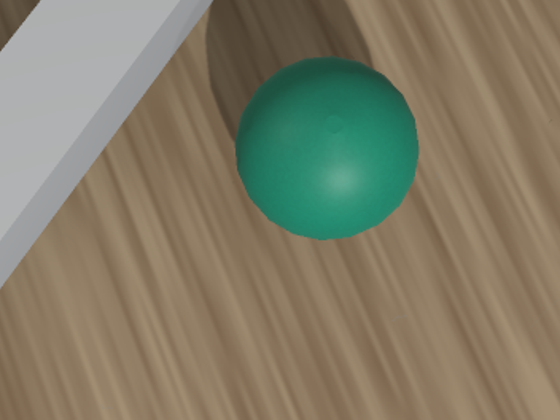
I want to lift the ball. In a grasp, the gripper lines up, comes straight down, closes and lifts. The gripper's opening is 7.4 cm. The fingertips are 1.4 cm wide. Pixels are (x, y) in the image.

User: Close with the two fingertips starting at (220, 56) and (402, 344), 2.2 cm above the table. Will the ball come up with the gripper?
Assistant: Yes.
